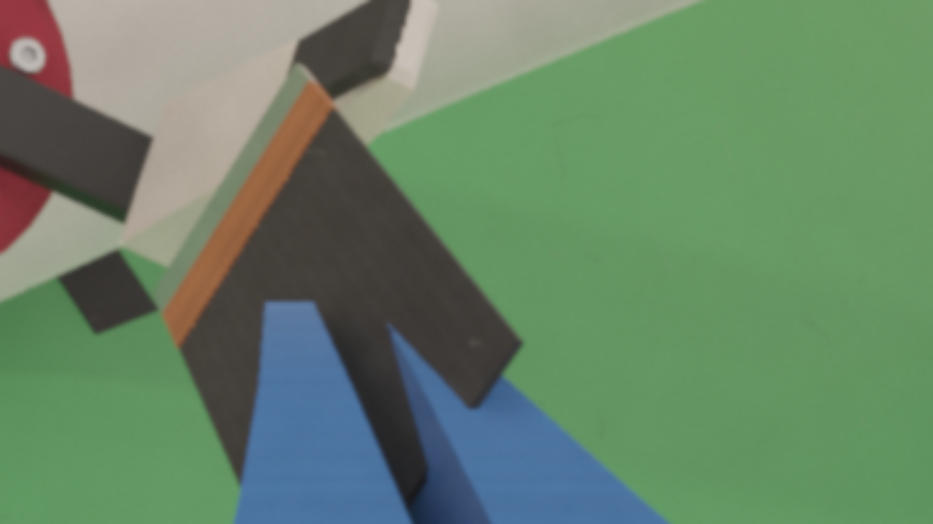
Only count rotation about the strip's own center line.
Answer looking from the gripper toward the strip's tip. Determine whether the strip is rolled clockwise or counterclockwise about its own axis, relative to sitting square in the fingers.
Clockwise

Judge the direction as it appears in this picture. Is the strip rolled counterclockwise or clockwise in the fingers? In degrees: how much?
29 degrees clockwise

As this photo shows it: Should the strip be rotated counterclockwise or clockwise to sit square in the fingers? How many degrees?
29 degrees counterclockwise
